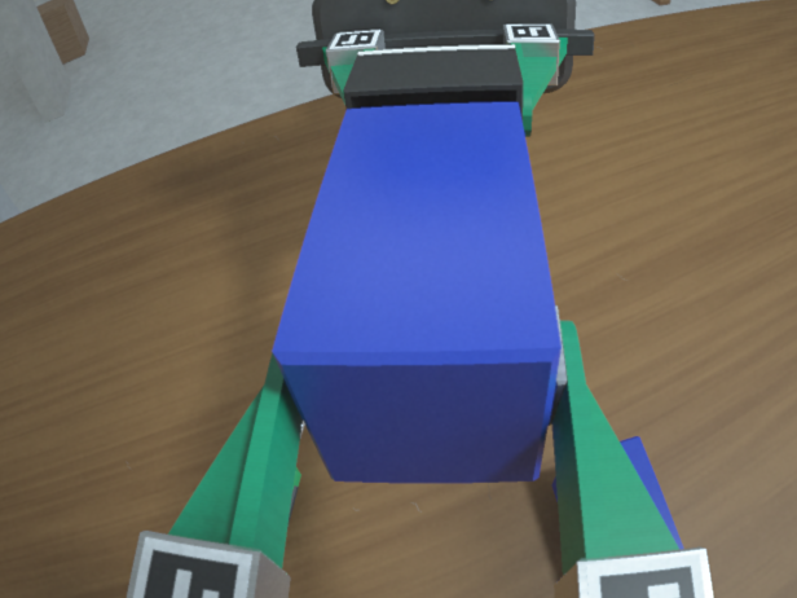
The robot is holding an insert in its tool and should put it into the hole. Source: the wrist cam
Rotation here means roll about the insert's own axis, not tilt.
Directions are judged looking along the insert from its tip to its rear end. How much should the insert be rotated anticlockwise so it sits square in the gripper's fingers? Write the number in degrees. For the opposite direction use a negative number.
4
